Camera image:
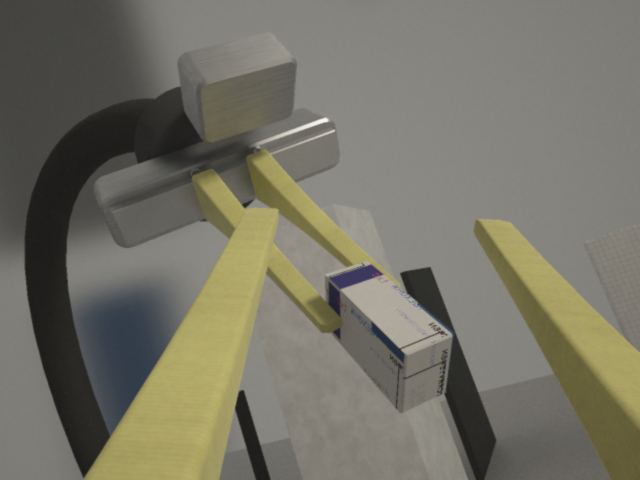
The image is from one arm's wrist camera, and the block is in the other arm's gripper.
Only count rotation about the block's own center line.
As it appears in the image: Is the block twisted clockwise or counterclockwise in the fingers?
clockwise

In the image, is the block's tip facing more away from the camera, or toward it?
toward
